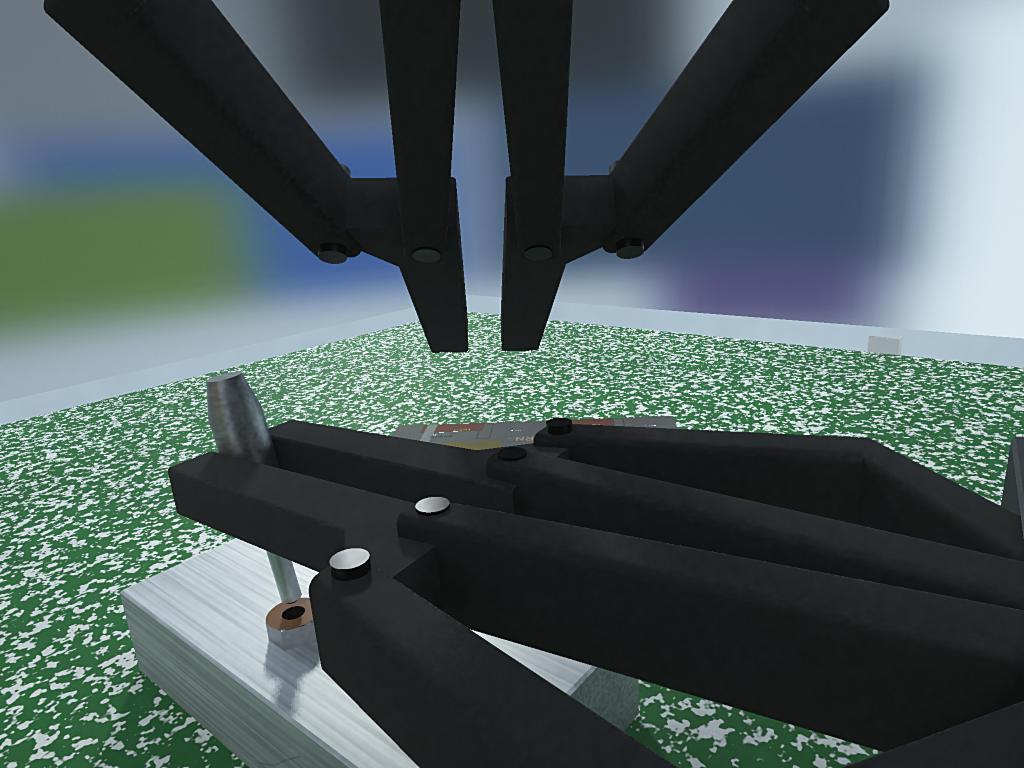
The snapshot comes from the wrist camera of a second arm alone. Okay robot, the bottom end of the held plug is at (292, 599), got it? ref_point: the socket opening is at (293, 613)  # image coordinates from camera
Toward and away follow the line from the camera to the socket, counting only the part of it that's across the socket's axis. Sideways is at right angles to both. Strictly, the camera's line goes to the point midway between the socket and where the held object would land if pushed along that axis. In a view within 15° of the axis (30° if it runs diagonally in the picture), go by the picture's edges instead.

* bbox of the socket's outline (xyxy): [281, 606, 305, 620]
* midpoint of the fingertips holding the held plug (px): (239, 463)
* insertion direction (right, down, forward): [0.06, 0.96, 0.28]
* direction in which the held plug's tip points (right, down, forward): [0.18, 0.95, 0.26]
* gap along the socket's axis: 1.7 mm
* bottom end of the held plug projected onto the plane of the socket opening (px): (293, 607)
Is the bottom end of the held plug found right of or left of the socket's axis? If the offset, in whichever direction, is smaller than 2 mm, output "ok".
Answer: ok
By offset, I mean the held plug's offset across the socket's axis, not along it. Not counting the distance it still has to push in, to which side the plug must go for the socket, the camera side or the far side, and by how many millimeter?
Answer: To the camera side, 2.1 mm.
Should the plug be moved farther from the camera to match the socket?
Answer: No
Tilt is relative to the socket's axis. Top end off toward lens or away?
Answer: away
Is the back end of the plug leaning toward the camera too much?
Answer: No
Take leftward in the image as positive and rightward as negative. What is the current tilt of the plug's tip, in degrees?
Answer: -6°
